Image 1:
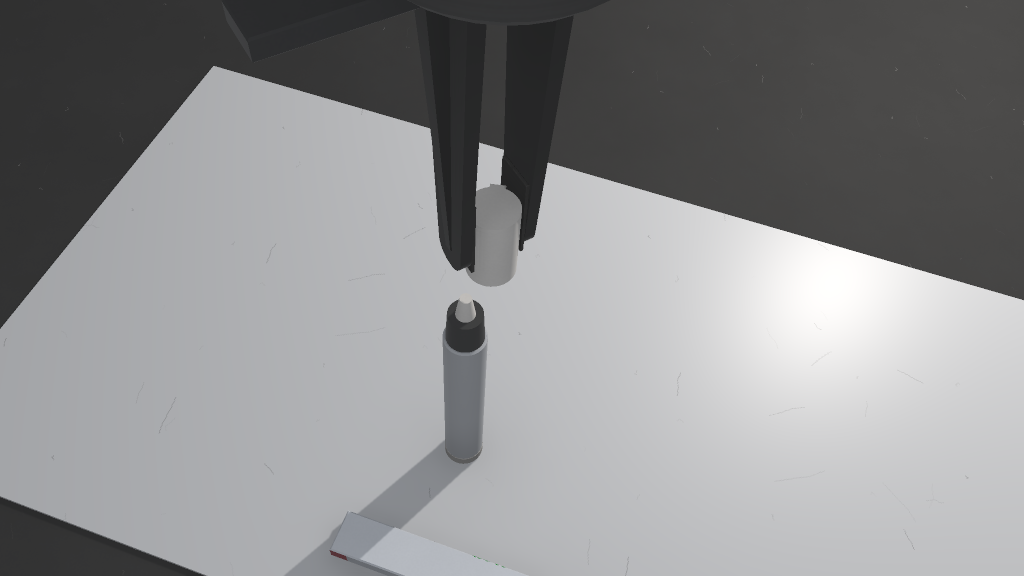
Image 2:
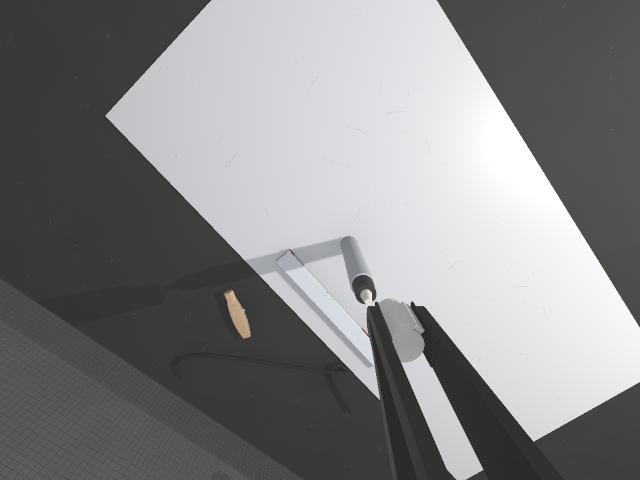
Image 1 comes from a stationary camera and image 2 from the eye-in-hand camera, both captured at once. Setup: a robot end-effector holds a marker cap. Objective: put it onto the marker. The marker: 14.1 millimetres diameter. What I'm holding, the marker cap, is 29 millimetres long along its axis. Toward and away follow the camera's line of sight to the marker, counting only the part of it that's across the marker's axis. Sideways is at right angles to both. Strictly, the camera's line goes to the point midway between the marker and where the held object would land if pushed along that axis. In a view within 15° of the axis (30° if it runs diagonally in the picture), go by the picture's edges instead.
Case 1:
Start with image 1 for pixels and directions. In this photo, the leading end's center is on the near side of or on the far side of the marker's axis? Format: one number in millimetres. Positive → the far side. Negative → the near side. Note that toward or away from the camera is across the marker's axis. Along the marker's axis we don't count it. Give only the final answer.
5
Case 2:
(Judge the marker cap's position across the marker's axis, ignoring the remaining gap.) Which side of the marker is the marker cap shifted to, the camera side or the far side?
The far side, 5 mm.
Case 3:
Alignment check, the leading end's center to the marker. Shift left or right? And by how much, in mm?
left, 8 mm
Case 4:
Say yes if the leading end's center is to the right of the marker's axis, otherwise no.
yes
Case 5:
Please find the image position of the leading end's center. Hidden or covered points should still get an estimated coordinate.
(490, 266)
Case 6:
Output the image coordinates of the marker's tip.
(465, 298)
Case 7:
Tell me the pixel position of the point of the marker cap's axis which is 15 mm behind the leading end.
(492, 237)
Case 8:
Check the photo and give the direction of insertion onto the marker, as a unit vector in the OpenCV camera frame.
[-0.05, 0.56, 0.83]
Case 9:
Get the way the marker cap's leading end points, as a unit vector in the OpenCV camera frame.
[-0.05, 0.56, 0.83]
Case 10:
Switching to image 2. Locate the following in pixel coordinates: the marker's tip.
(368, 302)
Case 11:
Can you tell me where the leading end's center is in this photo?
(389, 312)
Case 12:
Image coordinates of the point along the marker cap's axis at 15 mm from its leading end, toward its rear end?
(396, 328)
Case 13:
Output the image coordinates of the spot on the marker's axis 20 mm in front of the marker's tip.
(374, 320)
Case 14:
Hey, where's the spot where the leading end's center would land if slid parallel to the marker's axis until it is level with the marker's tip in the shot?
(385, 301)
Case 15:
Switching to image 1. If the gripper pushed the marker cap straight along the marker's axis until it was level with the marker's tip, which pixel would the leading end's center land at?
(489, 286)
